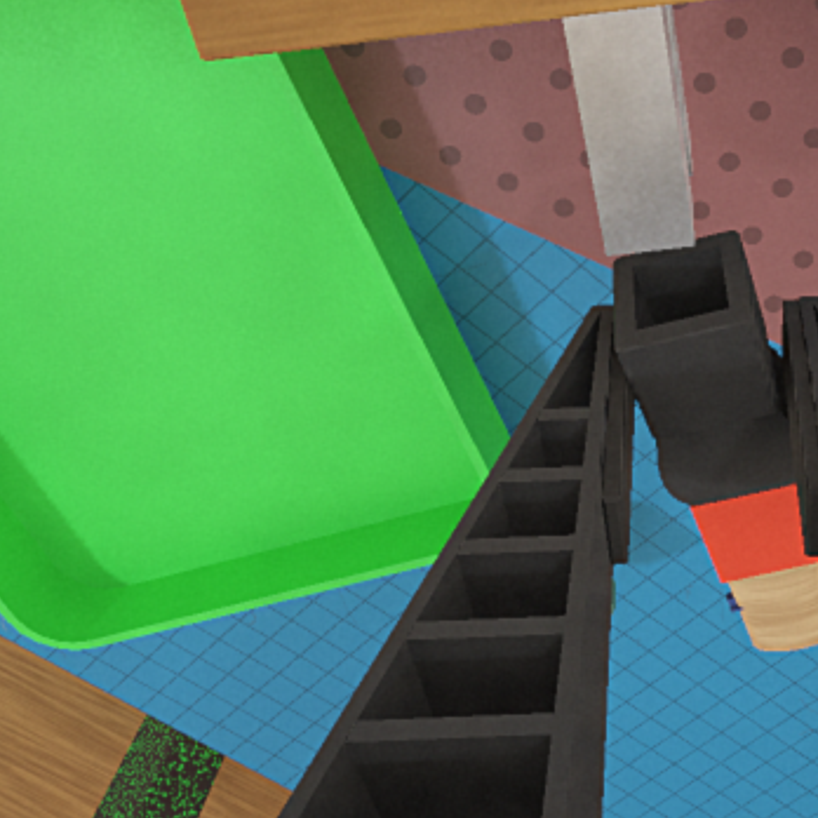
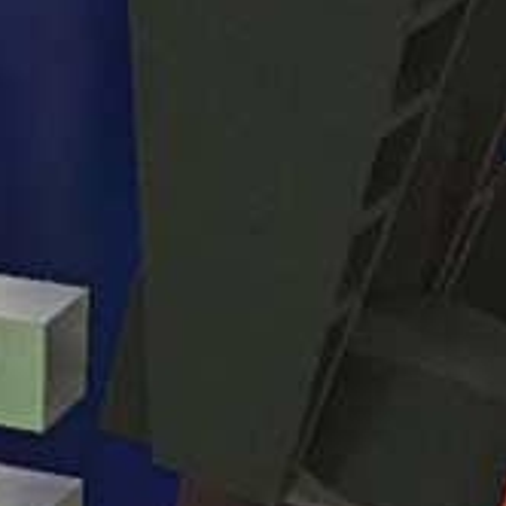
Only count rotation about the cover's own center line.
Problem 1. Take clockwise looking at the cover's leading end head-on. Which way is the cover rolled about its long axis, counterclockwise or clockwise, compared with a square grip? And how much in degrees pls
counterclockwise, 4 deg
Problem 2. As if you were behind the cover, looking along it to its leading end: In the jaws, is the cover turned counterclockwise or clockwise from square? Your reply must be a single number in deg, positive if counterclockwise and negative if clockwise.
-4
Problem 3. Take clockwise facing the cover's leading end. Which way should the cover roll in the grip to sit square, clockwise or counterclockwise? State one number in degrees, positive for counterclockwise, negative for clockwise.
-4
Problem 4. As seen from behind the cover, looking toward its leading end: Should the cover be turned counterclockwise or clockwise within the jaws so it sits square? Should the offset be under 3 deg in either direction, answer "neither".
counterclockwise
